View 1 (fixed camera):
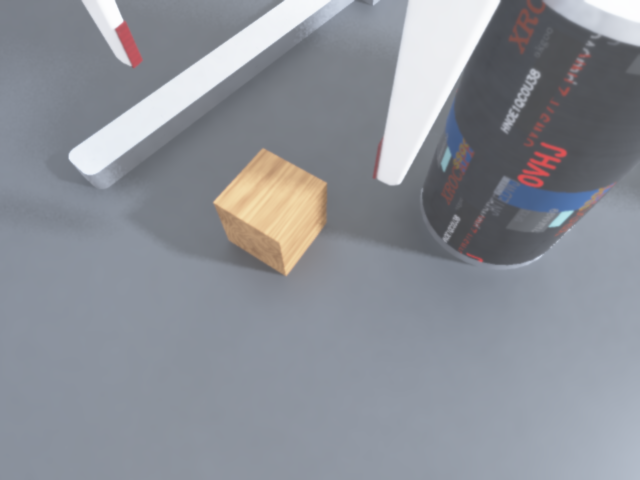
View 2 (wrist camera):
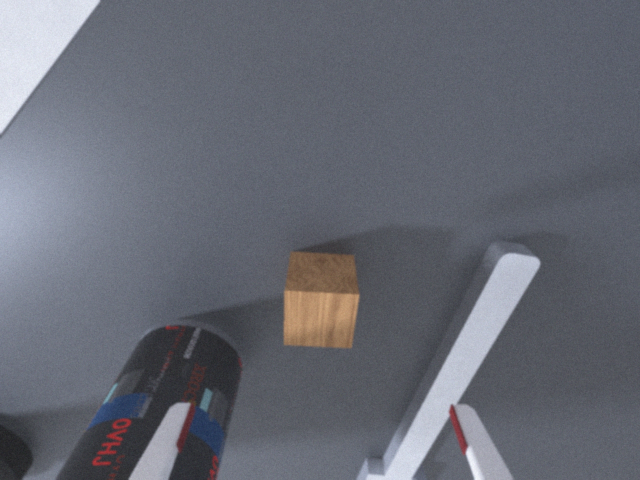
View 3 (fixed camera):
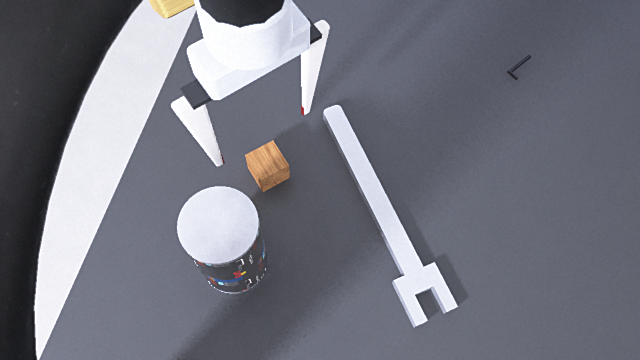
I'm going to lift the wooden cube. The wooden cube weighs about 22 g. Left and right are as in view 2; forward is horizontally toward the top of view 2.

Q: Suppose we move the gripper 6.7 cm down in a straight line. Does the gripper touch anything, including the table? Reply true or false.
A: false
